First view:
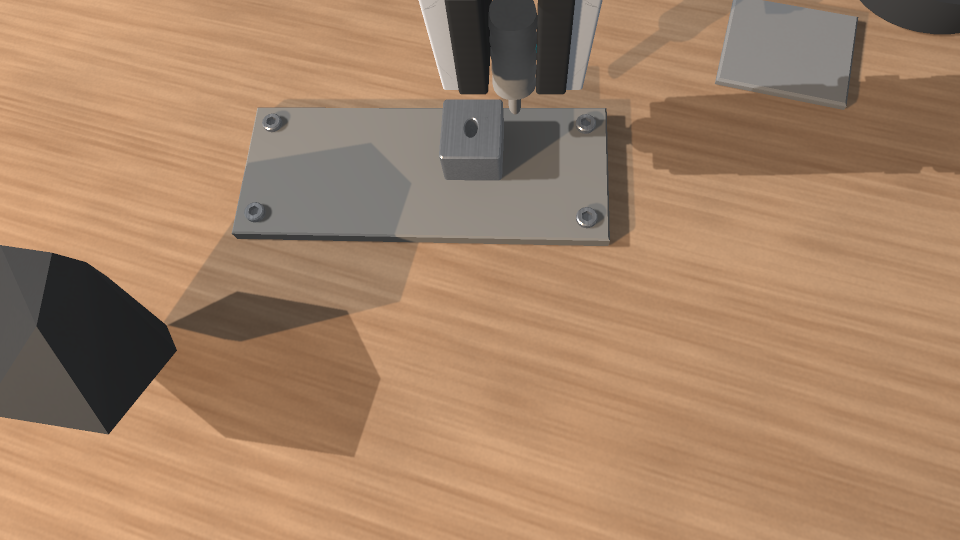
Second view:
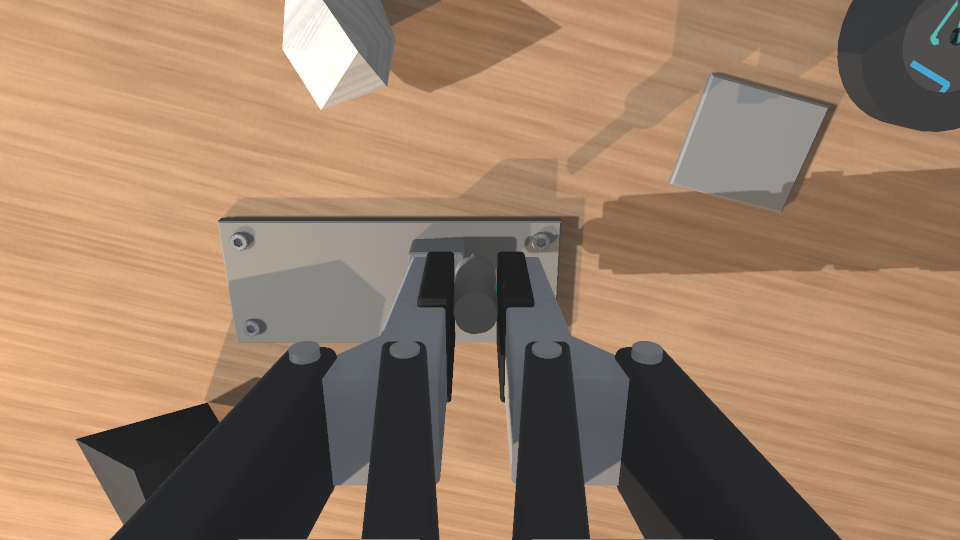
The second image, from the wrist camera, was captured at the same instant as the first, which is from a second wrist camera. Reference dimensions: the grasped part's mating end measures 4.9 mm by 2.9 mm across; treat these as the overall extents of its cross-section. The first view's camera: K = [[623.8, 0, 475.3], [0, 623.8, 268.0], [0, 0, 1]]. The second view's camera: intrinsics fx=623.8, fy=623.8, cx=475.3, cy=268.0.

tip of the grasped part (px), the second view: [475, 261]
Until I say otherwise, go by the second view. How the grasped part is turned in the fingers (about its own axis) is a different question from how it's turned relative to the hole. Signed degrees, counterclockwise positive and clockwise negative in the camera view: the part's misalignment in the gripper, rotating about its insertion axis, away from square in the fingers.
8°
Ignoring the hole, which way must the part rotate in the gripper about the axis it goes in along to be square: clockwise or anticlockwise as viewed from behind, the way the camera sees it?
clockwise
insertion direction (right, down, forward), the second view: [0.00, -0.37, 0.93]
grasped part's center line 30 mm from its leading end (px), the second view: [475, 311]
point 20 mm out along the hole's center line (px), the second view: [431, 316]
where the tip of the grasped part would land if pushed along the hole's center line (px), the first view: [514, 106]
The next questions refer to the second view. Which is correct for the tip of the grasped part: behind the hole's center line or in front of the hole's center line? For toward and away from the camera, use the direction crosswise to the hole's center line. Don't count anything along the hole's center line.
in front
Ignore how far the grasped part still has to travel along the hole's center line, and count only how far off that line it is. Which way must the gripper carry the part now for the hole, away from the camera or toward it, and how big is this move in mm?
Away from the camera, 7 mm.
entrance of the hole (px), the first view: [471, 127]
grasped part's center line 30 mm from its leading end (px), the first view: [512, 14]
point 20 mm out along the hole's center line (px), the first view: [463, 73]
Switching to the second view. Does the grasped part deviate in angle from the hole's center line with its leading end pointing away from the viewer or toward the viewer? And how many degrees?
0 deg
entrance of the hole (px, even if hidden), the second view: [436, 282]
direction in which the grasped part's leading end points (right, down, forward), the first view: [0.07, 0.35, 0.93]
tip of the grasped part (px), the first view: [514, 106]
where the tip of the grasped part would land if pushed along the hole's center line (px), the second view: [475, 261]
